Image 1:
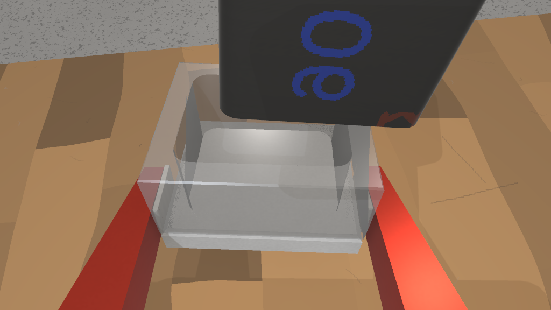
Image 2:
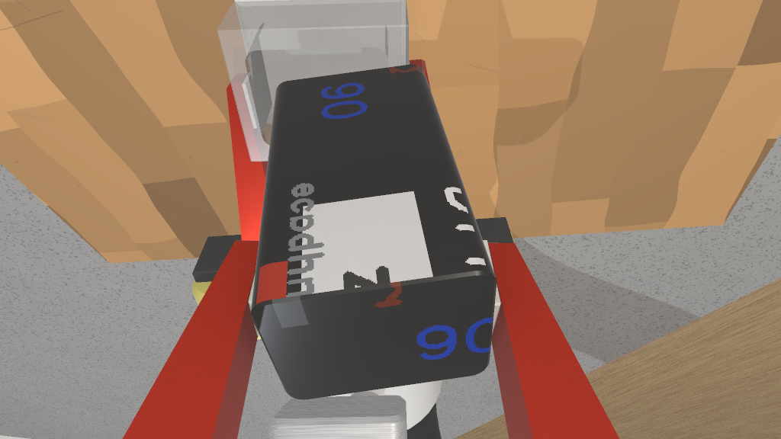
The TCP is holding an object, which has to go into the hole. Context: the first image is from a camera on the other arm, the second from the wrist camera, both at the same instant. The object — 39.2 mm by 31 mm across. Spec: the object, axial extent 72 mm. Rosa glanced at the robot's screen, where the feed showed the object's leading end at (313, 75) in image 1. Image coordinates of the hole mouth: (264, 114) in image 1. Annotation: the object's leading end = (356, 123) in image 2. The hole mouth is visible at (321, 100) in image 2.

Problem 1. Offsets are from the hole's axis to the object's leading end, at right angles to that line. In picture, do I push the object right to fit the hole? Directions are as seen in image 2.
No

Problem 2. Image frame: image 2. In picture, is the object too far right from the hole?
Yes

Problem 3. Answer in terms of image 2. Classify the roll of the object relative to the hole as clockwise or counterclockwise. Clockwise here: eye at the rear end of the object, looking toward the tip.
Counterclockwise

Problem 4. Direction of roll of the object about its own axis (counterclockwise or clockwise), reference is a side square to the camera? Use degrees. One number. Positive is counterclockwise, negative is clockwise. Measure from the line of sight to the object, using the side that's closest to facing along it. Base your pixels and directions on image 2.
2

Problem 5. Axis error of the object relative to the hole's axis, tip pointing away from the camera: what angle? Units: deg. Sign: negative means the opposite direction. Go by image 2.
1

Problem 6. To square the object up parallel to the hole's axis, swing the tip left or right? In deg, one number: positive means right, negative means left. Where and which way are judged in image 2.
5

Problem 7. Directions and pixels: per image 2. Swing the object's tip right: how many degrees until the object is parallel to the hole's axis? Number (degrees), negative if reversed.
5

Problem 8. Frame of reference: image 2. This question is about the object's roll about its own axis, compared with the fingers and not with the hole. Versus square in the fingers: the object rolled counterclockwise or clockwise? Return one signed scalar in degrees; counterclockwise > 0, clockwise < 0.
6

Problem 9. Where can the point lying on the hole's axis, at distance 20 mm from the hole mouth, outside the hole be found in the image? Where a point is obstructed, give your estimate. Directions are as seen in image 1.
(264, 40)

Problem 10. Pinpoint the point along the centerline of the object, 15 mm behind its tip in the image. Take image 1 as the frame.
(329, 9)

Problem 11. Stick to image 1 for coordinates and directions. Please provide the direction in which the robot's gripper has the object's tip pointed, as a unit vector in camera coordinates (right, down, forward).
[-0.11, 0.65, 0.76]

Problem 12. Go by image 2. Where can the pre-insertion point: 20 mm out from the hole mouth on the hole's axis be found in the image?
(315, 138)

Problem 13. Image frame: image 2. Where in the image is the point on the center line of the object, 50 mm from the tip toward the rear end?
(371, 252)

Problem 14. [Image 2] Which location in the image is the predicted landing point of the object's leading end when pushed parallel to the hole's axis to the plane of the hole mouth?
(358, 101)

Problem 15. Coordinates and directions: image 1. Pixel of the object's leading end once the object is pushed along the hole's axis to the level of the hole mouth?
(308, 117)
